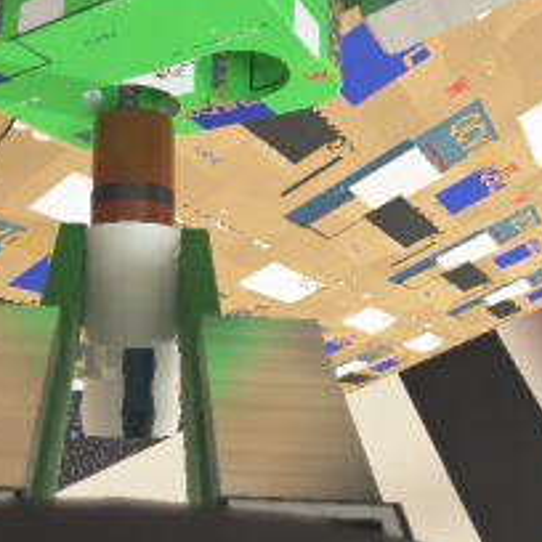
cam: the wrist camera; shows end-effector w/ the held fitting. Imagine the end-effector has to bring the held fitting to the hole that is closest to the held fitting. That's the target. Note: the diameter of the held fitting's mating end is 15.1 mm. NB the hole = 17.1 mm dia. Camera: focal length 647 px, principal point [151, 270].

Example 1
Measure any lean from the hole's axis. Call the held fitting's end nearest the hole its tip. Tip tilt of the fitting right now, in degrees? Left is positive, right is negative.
+2°

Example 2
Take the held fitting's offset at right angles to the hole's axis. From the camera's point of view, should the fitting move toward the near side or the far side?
Toward the near side.

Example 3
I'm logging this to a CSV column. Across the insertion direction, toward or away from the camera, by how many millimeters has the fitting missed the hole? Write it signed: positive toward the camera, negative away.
-1.9

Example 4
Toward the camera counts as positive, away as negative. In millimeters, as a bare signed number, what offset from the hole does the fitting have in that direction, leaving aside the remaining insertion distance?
-1.9

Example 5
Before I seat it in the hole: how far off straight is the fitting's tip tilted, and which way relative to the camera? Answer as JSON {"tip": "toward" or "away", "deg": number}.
{"tip": "toward", "deg": 2}

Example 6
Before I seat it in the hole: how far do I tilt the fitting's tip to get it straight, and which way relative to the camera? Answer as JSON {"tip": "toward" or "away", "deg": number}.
{"tip": "away", "deg": 2}
